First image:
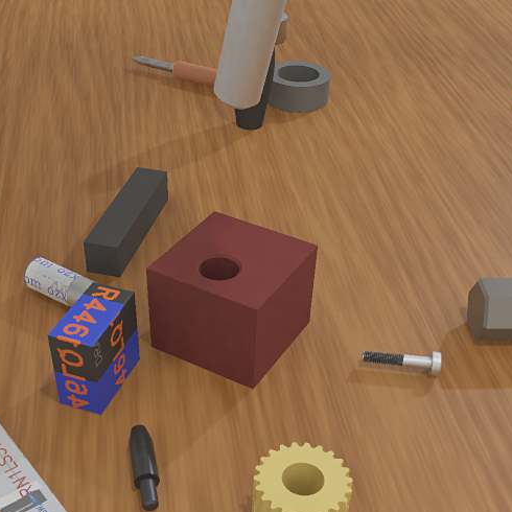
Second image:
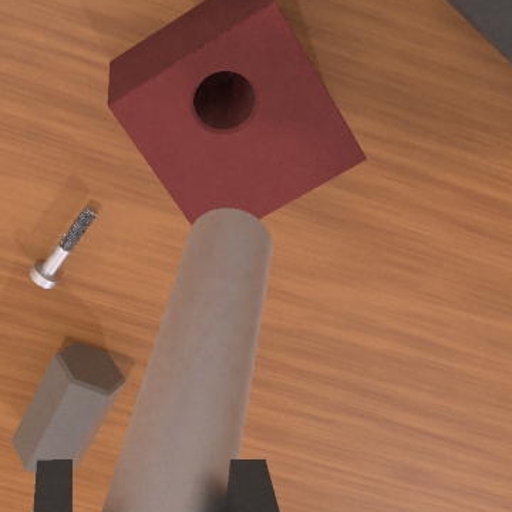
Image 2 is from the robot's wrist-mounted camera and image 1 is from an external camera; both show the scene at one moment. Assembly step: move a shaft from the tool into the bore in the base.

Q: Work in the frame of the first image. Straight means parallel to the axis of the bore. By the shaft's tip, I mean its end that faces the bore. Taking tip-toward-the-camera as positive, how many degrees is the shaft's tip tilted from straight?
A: -10 degrees
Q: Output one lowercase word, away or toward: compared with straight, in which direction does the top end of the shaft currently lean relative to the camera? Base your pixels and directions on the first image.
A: toward
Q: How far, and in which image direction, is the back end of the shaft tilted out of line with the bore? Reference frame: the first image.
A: 11° to the right
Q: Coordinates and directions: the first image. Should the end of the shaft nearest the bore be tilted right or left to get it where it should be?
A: right
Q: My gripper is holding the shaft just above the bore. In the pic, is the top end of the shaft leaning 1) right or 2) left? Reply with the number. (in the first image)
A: 1
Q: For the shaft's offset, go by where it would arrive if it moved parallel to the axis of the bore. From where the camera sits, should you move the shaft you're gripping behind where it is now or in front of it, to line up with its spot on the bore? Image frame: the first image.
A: Behind
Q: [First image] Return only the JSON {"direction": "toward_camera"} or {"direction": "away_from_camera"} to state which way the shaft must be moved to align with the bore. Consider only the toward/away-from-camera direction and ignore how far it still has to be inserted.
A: {"direction": "away_from_camera"}
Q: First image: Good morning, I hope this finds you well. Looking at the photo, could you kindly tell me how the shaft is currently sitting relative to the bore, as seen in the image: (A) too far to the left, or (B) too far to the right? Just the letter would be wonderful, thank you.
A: B
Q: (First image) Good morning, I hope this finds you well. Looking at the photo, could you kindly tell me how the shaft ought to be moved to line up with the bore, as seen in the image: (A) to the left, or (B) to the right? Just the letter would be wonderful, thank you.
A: A
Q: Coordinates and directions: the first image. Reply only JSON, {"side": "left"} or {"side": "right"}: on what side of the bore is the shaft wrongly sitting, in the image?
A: {"side": "right"}
